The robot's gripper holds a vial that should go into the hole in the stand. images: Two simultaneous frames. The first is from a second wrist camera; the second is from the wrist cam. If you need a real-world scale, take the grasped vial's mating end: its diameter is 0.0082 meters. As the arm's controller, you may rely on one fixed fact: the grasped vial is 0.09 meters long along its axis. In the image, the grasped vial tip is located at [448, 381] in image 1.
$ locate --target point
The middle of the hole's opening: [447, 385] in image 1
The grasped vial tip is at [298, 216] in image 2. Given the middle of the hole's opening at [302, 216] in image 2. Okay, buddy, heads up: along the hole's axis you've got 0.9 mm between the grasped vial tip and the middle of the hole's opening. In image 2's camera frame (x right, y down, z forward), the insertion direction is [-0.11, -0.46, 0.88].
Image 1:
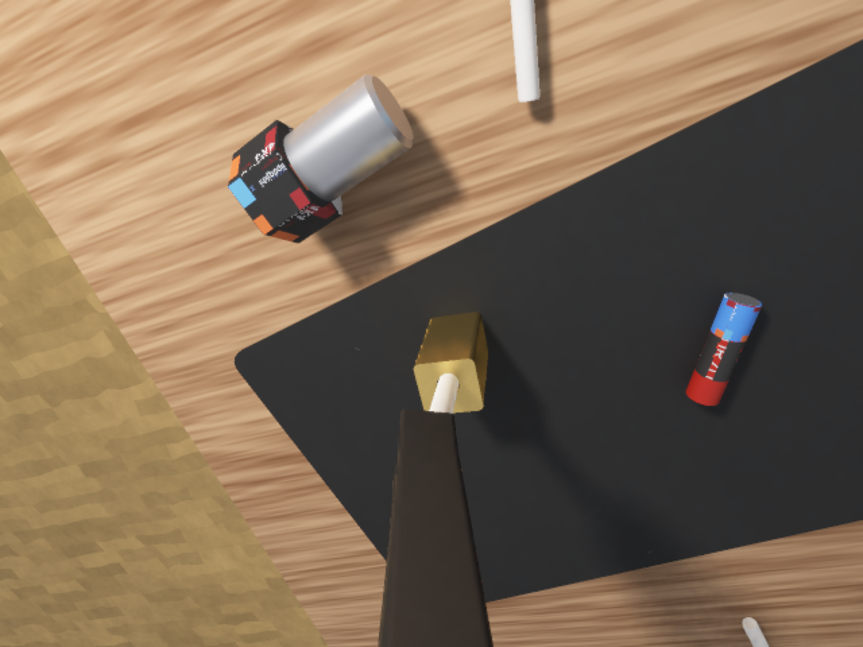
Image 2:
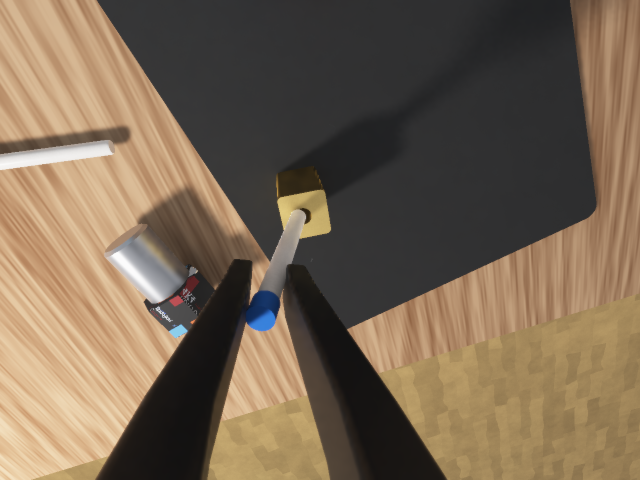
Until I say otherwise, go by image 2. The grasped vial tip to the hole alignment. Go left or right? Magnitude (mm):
2.3 mm right
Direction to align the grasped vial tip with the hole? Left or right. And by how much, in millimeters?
2.3 mm right
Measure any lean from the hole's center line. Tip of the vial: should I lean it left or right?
Left.
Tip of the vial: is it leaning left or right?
Right.
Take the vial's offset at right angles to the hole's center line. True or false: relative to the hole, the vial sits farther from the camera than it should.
False
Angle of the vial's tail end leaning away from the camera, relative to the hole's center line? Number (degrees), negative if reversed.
-4
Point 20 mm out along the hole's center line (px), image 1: [441, 414]
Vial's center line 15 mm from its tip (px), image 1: [445, 395]
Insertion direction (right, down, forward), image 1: [0.15, -0.46, 0.88]
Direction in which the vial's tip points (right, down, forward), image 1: [0.13, -0.27, 0.95]
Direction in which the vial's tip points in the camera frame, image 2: [0.09, -0.43, 0.90]
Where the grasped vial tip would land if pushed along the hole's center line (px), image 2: [298, 215]
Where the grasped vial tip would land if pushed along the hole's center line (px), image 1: [449, 380]
